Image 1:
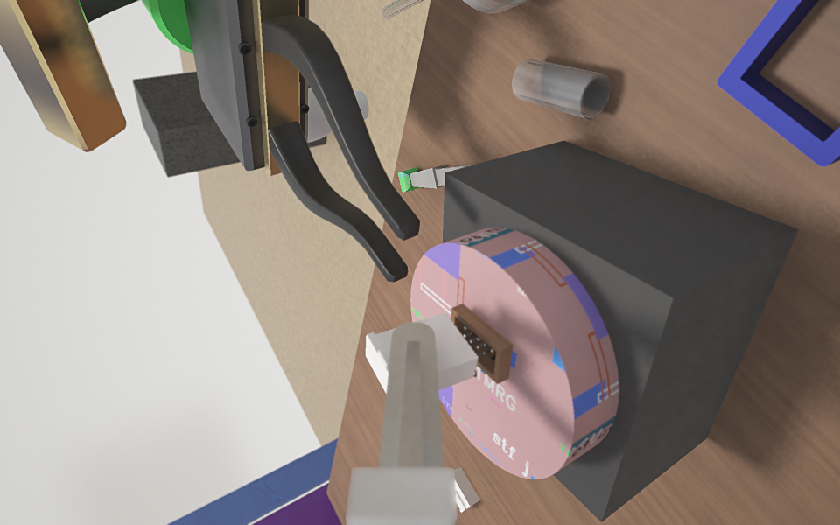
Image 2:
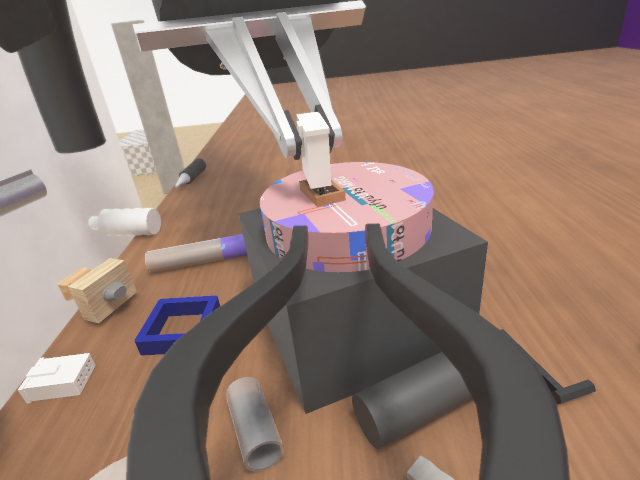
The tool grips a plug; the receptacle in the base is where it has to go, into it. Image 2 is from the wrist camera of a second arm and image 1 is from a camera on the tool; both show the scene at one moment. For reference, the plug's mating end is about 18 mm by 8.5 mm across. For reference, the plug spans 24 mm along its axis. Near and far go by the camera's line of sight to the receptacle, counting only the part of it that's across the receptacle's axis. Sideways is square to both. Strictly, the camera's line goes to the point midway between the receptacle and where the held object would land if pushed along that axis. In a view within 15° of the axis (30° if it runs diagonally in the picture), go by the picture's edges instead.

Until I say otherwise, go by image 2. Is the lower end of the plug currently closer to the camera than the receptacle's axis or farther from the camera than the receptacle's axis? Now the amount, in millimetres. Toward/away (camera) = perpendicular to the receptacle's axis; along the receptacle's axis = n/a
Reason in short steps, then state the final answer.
Image 2: leading end at (316, 177), receptacle at (321, 185)
Image 1: leading end at (459, 343), receptacle at (473, 345)
Let g be the gap along the axis, d the offset away from image 2's camera, and s the offset to the right in image 2
s ≈ -1.5 mm
In image 2 it looks 3.5 mm out along the axis: 0.93 g + 0.37 d = 3.5
In image 1 it looks -2.0 mm across the axis (down is positive): 0.93 d + 0.37 s = -2.0
Solving: g = 4.4 mm, d = -1.6 mm
Answer: closer, 1.6 mm
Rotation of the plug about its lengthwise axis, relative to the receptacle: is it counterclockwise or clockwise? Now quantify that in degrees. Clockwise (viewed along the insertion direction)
clockwise, 10°
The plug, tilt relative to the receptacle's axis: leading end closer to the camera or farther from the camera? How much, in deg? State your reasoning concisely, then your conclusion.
Leading end at (316, 177)
20 mm back along its center line: (313, 131)
If it were straight, that would be at (311, 130)
The difference has a component of 1.4 px closer to the camera
At about 0.66 px/mm, that's 1.4 / 0.66 = 2.1 mm
Its rear end leans asin(2.1 / 20) = 6° that way, so its leading end points farther from the camera
Answer: farther, 6°
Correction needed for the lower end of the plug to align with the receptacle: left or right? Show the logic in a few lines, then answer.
Leading end at (316, 177), receptacle at (321, 185)
Gap along the axis ≈ 4.4 mm
Pushed straight in, it lands at (317, 187)
Its miss has a component of 3.6 px left
Scale that way ≈ 2.35 px/mm
Offset = 3.6 / 2.35 = 1.5 mm
Answer: right
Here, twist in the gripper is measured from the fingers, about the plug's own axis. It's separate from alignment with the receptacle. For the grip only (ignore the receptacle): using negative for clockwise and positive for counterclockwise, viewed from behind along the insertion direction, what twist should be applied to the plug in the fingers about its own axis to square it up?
10°
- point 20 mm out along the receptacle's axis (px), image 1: (415, 373)
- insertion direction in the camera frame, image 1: [0.83, -0.30, 0.48]
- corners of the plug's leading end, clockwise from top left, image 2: (302, 170), (321, 167), (331, 186), (310, 189)
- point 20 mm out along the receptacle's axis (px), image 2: (316, 139)
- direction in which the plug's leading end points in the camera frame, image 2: [0.07, 0.81, 0.58]
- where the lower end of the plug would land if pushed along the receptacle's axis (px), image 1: (471, 338)
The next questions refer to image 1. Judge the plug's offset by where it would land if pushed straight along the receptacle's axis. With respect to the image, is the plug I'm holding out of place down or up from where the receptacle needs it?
up
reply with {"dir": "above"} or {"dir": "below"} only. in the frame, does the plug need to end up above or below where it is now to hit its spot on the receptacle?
{"dir": "below"}
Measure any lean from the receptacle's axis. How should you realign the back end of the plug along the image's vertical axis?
Tilt it down
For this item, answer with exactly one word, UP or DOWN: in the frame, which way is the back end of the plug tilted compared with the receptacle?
UP
